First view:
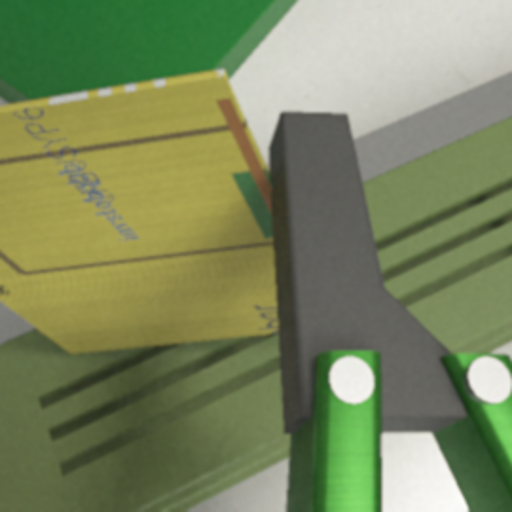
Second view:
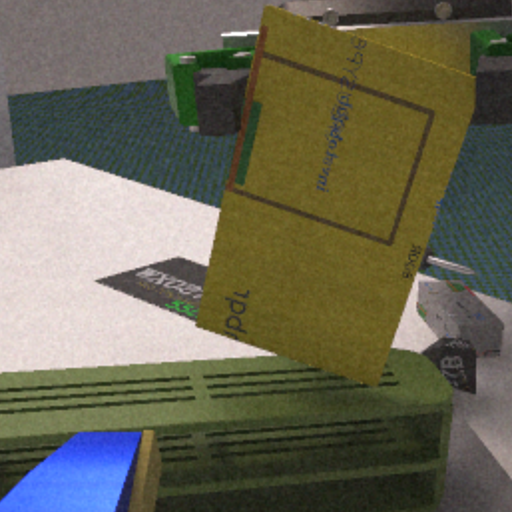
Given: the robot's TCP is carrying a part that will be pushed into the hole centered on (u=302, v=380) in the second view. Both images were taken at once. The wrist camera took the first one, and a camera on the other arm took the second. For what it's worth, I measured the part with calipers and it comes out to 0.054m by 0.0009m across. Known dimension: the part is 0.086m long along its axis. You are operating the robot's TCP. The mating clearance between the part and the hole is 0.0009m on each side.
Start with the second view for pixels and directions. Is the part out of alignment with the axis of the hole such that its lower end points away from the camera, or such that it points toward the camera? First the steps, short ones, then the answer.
If it were straight, the part would be seen about 66° from end-on
It's seen about 62° from end-on
Its top leans 66 - 62 = 4° toward the camera, so its lower end points away from the camera
Answer: away

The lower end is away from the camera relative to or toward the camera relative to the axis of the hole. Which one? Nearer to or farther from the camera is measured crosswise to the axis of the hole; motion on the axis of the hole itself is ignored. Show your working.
The second view: lower end at [286, 357], hole at [302, 380]
The first view: lower end at [200, 338], hole at [182, 372]
Let g be the gap along the axis, d the offset away from the second view's camera, and s the offset to the right in the second view
s ≈ -4.7 mm
In the second view it looks 6.3 mm out along the axis: 0.91 g + 0.42 d = 6.3
In the first view it looks 5.1 mm out along the axis: 0.23 g - 0.97 d + 0.04 s = 5.1
Solving: g = 8.5 mm, d = -3.4 mm
Answer: toward

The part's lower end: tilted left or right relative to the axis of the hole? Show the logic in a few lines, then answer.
Lower end at [286, 357]
50 mm back along its center line: [333, 188]
If it were straight, that would be at [289, 176]
The difference has a component of 44.5 px right
At about 3.92 px/mm, that's 44.5 / 3.92 = 11.4 mm
Its top leans asin(11.4 / 50) = 13° that way, so its lower end points left
Answer: left

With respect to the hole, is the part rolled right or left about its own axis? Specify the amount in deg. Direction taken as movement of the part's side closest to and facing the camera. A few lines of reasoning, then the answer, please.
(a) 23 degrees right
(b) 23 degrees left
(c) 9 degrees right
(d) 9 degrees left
Across its lower end, its midline runs from [200, 328] to [372, 386]
Matched to the hole, that would run from [196, 345] to [369, 367]
So it's rolled about 23° left
Answer: b

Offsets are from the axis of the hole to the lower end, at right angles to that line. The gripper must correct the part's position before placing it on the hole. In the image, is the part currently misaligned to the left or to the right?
To the left
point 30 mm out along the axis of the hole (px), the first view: [172, 330]
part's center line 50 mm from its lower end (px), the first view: [108, 235]
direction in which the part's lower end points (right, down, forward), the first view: [0.25, 0.57, 0.78]
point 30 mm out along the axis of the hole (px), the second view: [305, 280]
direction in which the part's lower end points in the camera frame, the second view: [-0.28, 0.78, 0.56]
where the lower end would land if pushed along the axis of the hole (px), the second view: [285, 384]
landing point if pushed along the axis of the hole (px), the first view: [202, 350]

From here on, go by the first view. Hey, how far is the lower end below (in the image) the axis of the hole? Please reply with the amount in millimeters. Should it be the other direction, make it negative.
-4.3

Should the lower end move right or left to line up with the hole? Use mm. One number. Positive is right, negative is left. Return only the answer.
-3.9
